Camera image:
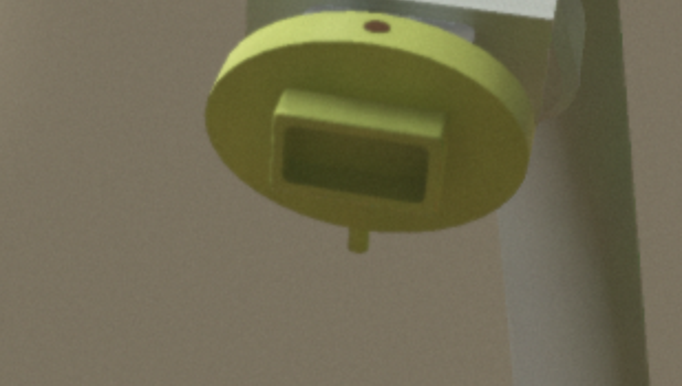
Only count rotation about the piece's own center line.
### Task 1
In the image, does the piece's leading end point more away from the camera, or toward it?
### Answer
toward
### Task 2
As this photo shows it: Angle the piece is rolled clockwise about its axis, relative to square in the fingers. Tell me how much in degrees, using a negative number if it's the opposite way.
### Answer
19
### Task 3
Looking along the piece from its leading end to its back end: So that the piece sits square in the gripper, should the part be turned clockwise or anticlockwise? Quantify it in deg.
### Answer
anticlockwise, 19°
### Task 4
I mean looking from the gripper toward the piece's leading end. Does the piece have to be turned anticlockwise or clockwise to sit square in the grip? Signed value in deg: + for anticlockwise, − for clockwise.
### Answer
-19
